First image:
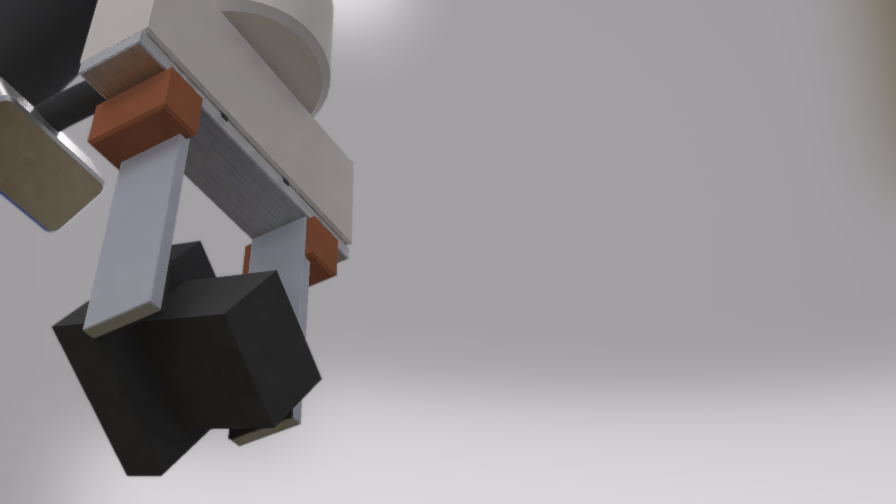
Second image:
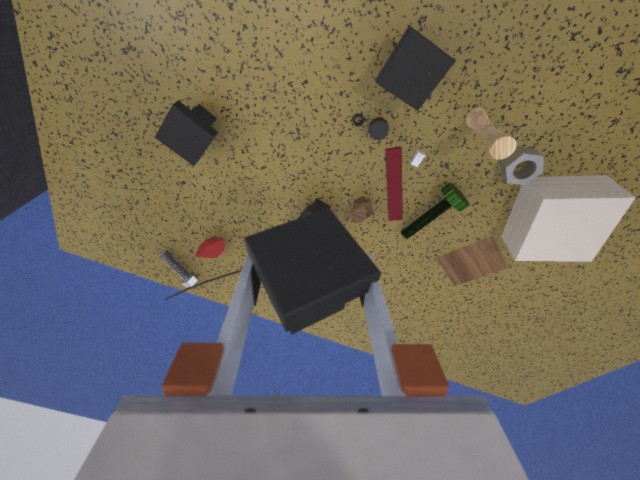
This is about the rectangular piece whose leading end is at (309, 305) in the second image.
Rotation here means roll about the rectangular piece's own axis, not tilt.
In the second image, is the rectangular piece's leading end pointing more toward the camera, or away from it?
Away
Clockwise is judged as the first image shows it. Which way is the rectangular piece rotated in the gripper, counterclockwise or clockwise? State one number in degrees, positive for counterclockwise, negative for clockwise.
-28
